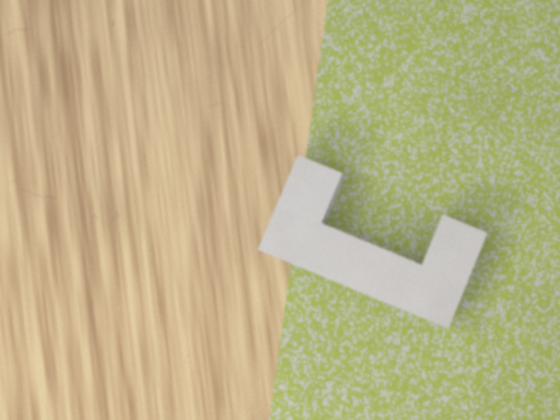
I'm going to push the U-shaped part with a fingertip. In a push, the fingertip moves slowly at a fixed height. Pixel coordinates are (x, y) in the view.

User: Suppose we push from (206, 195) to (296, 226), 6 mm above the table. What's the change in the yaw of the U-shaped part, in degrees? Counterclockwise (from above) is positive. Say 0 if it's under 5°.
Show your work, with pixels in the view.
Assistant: In the view, it goes mostly right.
The center of mass is at (370, 249).
The push's line passes through the center of mass.
Pushing right, through the center of mass, slides it with almost no turn.
Answer: 0
